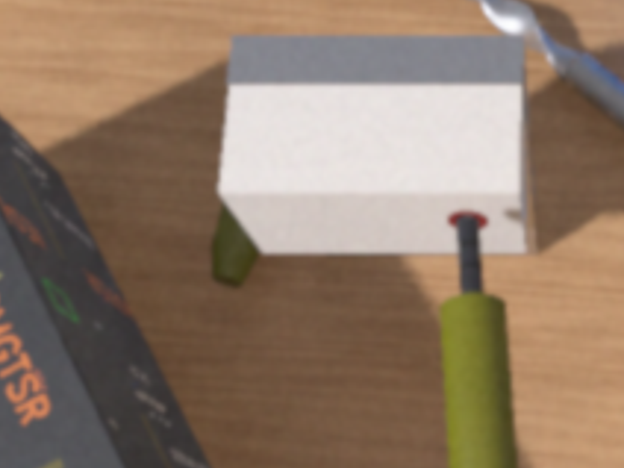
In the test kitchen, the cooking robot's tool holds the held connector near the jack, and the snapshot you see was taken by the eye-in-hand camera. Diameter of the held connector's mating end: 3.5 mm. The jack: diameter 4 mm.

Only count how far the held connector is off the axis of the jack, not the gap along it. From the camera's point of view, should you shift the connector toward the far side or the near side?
The far side
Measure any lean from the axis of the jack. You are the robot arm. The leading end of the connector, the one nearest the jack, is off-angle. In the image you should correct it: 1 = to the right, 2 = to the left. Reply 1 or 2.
1
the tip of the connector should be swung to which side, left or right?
right
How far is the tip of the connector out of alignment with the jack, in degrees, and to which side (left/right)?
5 degrees, left
